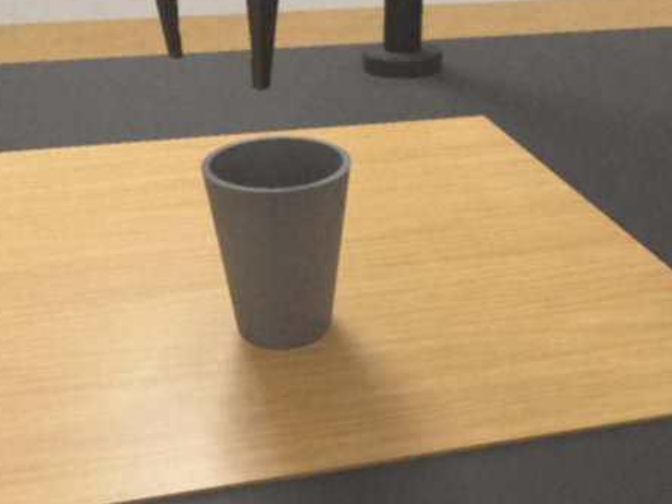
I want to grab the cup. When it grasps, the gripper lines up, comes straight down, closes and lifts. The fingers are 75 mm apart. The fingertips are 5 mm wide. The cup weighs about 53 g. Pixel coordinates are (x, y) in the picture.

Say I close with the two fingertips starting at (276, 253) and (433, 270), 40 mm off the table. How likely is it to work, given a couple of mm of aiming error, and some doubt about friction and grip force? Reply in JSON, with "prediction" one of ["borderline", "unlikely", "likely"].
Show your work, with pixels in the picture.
Way in: clear.
The fingers overlap it by 47 mm from their tips.
Width at the pads: 7 mm
Once gripped, the pads press on it about 5° from head-on.
Weight: about 53 g
Center of mass: (280, 248), 30 mm horizontally from the middle of where it's gripped
The pads can hold that.
Answer: {"prediction": "likely"}
